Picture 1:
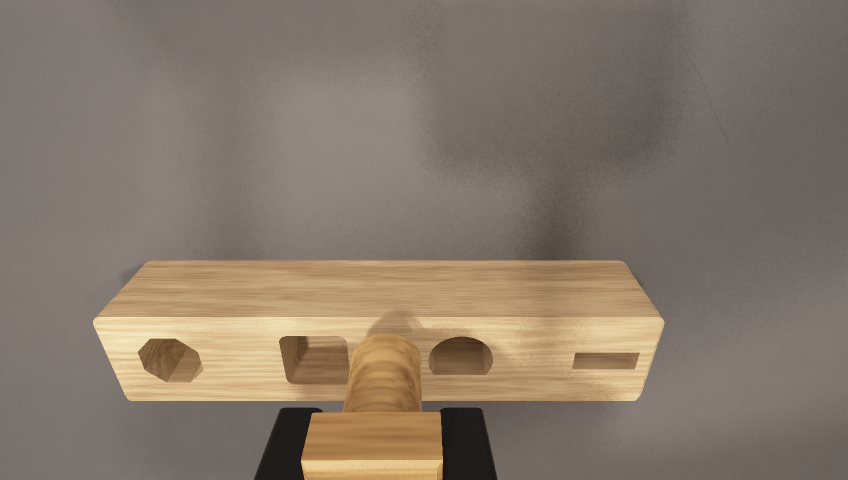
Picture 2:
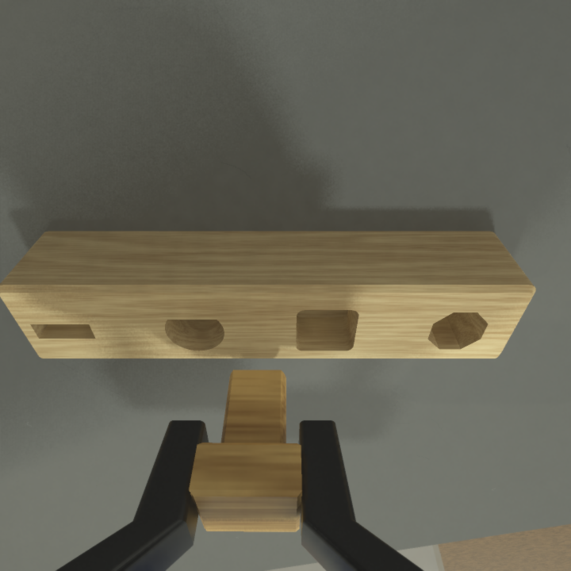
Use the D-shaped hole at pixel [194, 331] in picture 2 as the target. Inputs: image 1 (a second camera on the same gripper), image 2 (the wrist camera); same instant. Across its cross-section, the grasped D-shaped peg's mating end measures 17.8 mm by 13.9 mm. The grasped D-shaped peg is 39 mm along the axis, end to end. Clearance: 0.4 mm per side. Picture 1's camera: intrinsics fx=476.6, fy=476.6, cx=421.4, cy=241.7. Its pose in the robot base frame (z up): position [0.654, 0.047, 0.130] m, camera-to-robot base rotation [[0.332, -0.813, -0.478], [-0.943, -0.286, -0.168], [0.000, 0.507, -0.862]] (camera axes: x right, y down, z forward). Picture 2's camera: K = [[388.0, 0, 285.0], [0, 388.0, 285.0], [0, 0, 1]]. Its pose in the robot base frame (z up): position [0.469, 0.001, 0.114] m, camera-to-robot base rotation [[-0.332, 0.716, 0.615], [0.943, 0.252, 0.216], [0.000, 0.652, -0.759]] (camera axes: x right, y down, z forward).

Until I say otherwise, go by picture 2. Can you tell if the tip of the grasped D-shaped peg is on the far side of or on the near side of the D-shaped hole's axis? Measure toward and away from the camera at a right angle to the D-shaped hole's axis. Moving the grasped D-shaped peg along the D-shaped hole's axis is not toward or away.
Far side

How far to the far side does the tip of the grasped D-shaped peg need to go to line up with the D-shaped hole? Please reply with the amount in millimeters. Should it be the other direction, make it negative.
-7

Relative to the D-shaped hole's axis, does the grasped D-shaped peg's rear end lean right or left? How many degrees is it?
0°
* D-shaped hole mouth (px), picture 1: (460, 361)
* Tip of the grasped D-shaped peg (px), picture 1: (386, 360)
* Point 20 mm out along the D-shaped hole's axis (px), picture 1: (466, 418)
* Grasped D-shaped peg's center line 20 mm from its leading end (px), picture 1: (381, 424)
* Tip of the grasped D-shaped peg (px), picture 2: (258, 379)
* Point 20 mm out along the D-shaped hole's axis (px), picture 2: (182, 385)
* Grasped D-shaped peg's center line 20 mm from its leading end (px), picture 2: (253, 441)
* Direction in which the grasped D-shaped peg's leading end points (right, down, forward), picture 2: [0.01, -0.66, 0.75]
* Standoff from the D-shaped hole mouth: 11 mm
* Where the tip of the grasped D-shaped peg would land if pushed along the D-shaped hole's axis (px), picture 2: (259, 353)
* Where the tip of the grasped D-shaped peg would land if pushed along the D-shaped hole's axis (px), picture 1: (389, 332)

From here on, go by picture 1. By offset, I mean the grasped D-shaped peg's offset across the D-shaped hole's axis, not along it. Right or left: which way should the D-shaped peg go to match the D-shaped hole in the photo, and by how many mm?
Right, 20 mm

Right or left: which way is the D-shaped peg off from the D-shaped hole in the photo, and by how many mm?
Left, 20 mm
